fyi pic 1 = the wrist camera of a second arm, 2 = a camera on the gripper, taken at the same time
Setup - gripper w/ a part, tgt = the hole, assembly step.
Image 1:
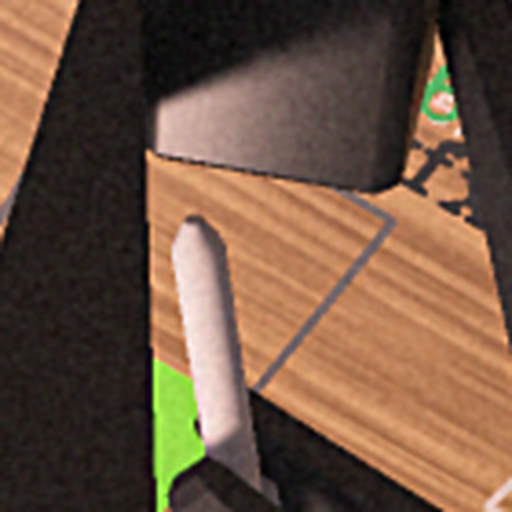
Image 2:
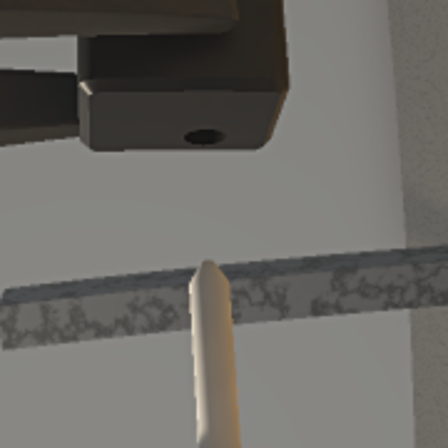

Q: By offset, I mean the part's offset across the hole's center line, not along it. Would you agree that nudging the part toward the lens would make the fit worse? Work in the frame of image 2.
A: No
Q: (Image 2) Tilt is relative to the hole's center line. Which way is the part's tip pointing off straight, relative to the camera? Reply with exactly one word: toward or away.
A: away
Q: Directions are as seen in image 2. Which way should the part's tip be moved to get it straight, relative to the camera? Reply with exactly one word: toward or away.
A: toward
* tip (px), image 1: x=193, y=219
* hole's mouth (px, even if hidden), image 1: x=244, y=77
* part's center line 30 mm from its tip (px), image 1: x=227, y=429
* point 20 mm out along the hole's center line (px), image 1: x=232, y=235
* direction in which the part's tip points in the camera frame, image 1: [-0.16, -0.88, -0.44]
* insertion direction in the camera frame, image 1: [0.03, -0.87, -0.49]
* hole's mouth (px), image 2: x=205, y=137
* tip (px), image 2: x=207, y=263
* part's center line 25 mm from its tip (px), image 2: x=218, y=419
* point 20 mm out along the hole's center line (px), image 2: x=211, y=263
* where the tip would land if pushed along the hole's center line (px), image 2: x=202, y=147
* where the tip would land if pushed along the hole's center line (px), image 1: x=203, y=70
